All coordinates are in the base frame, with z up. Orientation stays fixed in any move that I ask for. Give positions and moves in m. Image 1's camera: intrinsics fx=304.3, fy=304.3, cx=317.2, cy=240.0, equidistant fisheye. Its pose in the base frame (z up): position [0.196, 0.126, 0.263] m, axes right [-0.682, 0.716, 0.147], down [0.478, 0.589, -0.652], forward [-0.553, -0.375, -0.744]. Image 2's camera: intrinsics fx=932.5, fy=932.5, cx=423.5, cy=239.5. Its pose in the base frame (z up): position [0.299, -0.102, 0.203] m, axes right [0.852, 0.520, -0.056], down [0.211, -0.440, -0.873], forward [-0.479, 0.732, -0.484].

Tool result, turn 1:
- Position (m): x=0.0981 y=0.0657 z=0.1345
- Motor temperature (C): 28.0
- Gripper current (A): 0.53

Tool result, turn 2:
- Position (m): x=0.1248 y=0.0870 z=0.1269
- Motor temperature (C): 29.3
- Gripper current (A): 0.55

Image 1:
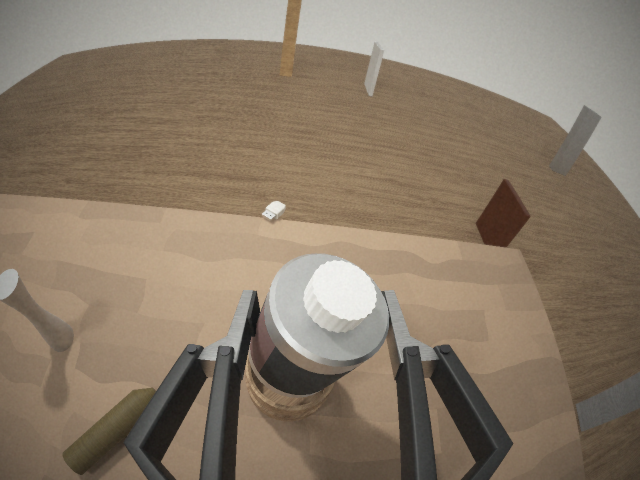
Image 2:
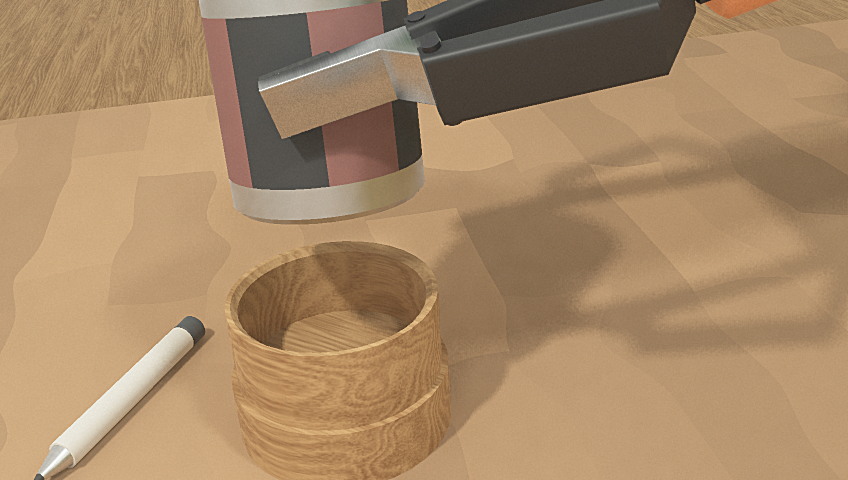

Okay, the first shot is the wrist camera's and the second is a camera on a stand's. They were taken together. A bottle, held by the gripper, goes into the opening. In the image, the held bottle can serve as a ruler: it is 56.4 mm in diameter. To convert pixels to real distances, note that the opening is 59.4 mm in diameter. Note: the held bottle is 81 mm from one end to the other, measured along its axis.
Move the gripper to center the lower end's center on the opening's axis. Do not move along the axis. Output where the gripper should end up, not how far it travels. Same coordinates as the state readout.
x=0.1216 y=0.0860 z=0.1269
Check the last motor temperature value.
29.3 C
